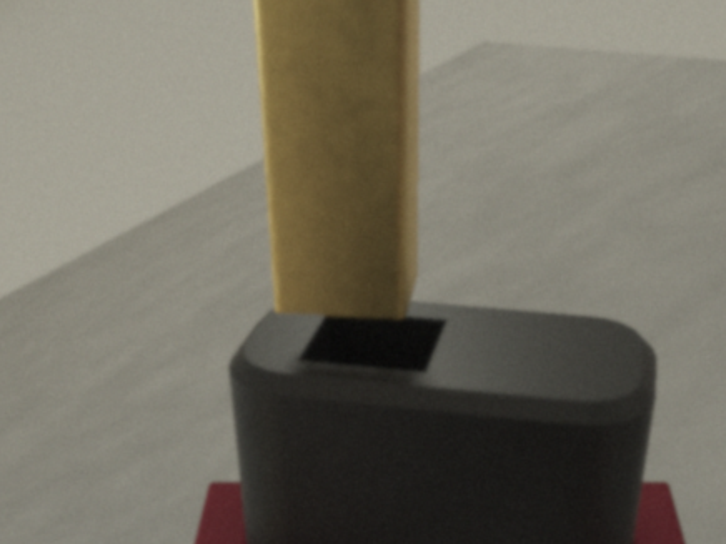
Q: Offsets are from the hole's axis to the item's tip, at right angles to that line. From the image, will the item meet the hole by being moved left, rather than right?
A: No
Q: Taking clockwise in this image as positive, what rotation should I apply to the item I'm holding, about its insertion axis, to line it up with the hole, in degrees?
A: +5°
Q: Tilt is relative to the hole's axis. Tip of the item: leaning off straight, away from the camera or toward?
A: Toward
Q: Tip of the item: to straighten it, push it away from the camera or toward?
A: Away
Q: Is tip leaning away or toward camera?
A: toward
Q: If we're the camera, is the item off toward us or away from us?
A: toward us
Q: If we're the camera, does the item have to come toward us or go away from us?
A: away from us
